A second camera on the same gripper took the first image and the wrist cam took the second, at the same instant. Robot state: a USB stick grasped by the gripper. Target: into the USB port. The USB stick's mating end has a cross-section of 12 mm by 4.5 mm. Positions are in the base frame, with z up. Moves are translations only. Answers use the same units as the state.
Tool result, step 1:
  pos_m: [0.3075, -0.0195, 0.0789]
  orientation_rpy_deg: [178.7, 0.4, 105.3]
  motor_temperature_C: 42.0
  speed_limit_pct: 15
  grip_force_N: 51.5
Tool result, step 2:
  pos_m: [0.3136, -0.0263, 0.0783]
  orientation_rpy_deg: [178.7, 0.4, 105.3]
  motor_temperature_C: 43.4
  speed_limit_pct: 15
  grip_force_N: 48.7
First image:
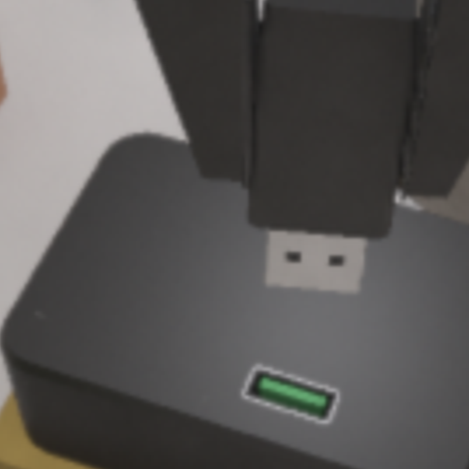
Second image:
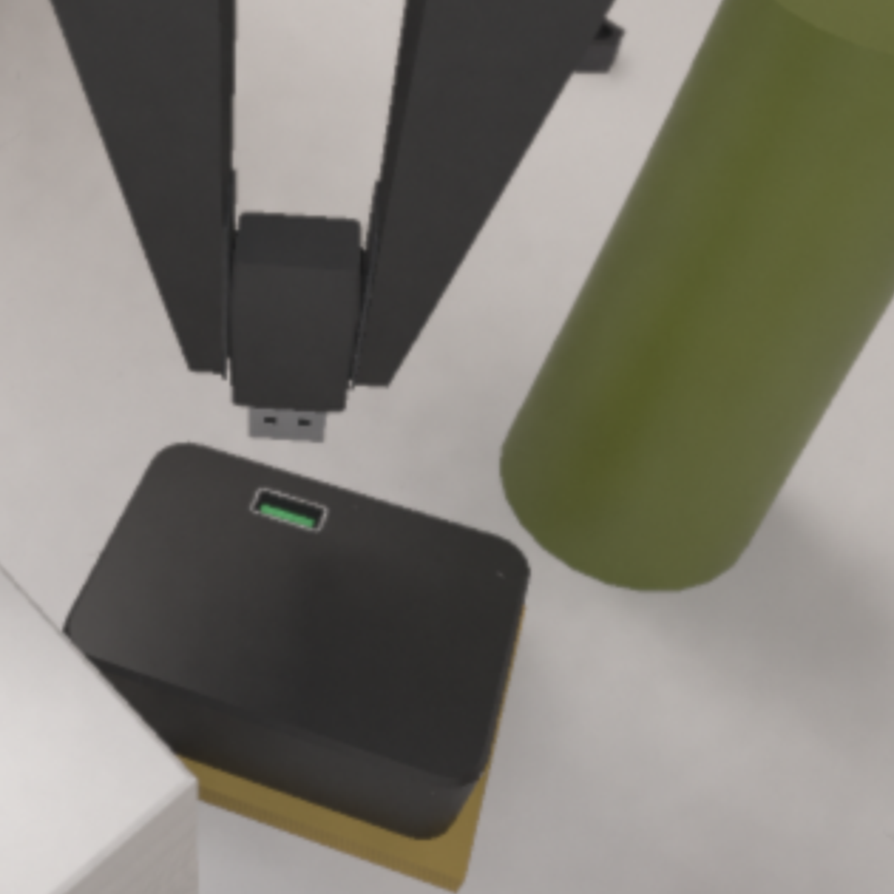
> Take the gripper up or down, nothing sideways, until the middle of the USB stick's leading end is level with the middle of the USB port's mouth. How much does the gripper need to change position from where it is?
[0.0000, 0.0000, -0.0252]
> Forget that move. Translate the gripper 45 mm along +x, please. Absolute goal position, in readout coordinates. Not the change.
[0.3586, -0.0263, 0.0783]
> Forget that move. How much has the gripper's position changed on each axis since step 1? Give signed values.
[0.0061, -0.0068, -0.0006]
